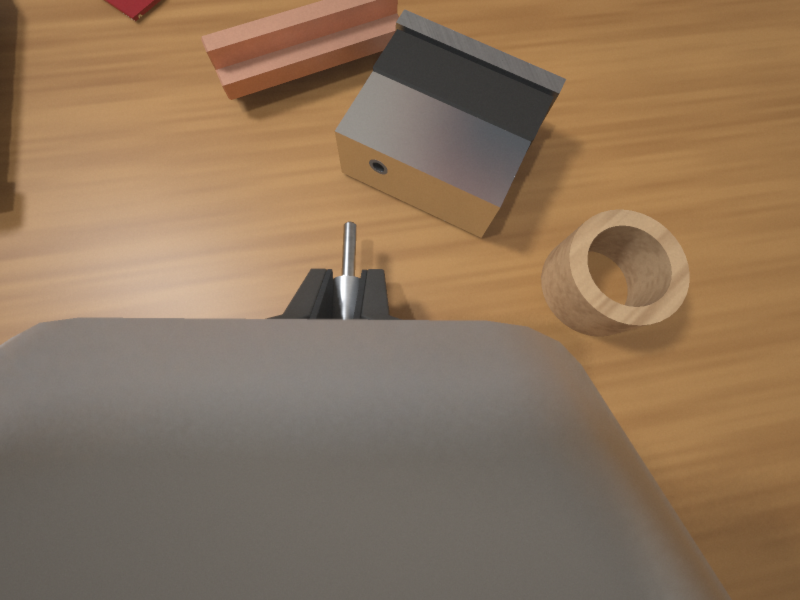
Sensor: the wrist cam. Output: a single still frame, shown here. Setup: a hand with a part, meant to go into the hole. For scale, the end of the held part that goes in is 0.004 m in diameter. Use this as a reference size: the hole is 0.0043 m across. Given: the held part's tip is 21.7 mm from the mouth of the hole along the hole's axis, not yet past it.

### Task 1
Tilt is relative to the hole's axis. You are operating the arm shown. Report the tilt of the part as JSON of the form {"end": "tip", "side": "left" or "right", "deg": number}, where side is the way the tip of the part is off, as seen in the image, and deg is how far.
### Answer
{"end": "tip", "side": "left", "deg": 25}
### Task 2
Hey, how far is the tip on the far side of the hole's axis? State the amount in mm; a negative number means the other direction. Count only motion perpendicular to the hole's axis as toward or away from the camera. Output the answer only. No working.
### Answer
-1
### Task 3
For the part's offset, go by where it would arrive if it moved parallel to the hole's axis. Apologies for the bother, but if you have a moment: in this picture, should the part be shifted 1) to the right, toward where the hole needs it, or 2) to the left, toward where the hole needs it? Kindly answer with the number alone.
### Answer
2
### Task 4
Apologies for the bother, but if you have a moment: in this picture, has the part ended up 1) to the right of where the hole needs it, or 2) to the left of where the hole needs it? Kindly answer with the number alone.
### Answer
1
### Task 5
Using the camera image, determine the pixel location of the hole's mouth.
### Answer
x=378, y=166
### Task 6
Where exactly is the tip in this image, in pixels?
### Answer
x=350, y=223
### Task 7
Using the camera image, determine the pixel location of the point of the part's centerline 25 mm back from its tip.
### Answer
x=347, y=303
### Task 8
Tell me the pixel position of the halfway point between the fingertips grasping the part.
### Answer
x=348, y=293
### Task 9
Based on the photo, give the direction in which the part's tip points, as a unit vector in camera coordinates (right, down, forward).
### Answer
[0.01, -0.97, 0.24]
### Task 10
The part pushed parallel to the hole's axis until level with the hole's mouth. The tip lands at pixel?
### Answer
x=382, y=168
